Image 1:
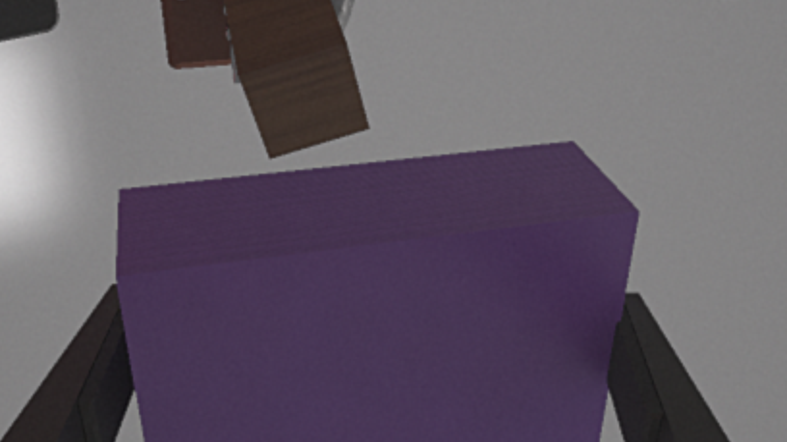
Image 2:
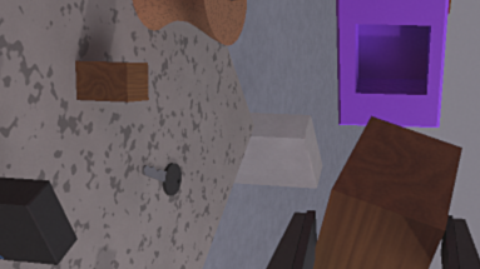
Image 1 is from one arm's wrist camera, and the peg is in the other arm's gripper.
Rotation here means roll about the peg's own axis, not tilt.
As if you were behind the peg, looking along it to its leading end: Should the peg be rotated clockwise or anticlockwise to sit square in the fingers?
anticlockwise
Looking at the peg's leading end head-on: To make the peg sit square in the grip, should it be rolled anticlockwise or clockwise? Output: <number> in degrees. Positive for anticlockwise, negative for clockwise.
-14
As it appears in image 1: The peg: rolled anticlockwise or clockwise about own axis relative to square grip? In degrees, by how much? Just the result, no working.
14° anticlockwise
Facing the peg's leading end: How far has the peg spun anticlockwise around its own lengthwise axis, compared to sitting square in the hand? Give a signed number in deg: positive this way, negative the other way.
14
